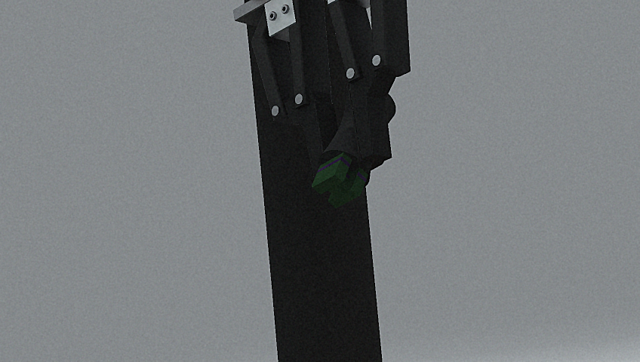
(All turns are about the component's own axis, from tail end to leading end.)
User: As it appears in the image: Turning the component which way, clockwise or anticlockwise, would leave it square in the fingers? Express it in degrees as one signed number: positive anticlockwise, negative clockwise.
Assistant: -5
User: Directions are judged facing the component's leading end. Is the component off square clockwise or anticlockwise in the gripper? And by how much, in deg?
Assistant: 5 degrees anticlockwise
